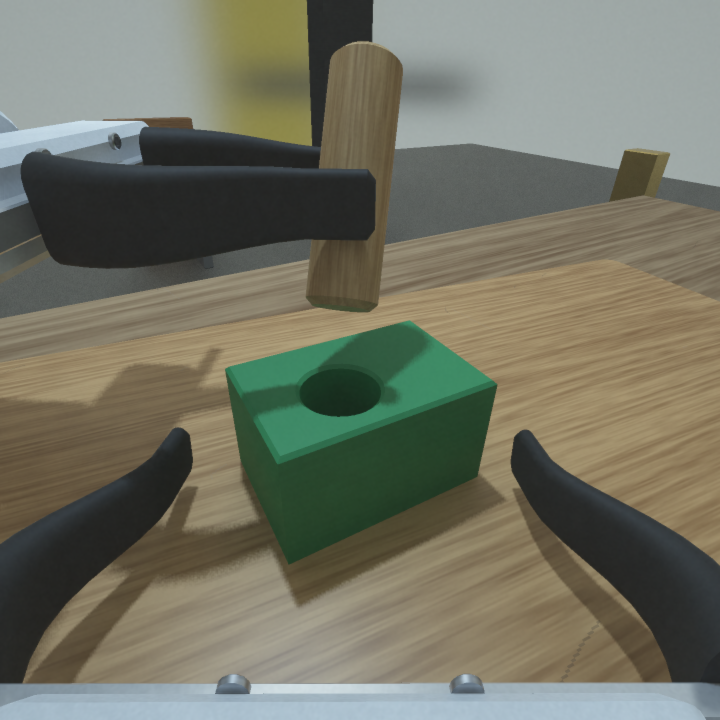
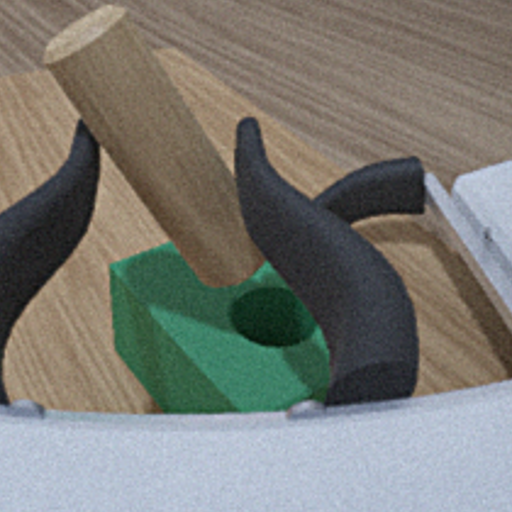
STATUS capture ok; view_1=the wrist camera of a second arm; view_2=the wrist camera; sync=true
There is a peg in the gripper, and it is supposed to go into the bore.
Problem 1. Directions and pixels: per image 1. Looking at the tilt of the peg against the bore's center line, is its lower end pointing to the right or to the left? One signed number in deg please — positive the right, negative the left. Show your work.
Lower end at [341, 308]
50 mm back along its center line: [359, 131]
If it were straight, that would be at [339, 107]
The difference has a component of 22.2 px to the right
At about 3.94 px/mm, that's 22.2 / 3.94 = 5.6 mm
Its back end leans asin(5.6 / 50) = 6° that way, so its lower end points to the left
=> -6
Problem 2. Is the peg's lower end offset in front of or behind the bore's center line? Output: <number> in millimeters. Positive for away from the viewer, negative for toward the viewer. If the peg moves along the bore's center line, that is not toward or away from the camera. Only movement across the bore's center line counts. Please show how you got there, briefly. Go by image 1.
Image 1: lower end at [341, 308], bore at [340, 388]
Image 2: lower end at [238, 261], bore at [275, 313]
Let g be the gap along the axis, d the offset away from image 1's camera, and s the offset to the right in image 1
s ≈ 0.4 mm
In image 1 it looks 22.6 mm out along the axis: 0.81 g + 0.59 d = 22.6
In image 2 it looks -10.6 mm across the axis (right is positive): -0.95 d - 0.32 s = -10.6
Solving: g = 19.9 mm, d = 11.0 mm
=> 11.0
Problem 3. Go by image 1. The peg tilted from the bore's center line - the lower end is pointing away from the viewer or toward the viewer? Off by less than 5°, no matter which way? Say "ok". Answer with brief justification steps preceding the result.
If it were straight, the peg would be seen about 64° from end-on
It's seen about 95° from end-on
Its back end leans 95 - 64 = 31° away from the viewer, so its lower end points toward the viewer
=> toward
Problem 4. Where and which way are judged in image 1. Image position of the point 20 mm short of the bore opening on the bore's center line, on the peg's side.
[339, 326]
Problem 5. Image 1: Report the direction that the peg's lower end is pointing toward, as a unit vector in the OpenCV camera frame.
[-0.11, 0.99, 0.02]
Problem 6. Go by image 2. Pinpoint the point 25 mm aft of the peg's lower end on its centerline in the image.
[187, 187]
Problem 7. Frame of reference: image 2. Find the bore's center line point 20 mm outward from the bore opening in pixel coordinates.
[283, 257]
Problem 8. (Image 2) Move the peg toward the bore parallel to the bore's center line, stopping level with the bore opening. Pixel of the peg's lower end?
[233, 316]
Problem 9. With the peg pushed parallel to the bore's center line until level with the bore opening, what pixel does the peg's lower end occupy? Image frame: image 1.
[341, 366]
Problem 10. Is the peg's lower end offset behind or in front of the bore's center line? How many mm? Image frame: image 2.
2.8 mm in front
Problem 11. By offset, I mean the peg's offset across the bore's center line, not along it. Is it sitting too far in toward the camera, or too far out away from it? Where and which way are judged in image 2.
Too far in toward the camera
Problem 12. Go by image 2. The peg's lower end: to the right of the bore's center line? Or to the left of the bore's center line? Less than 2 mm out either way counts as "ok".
left
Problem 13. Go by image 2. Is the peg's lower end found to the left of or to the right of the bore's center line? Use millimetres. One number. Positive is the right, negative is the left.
-10.8
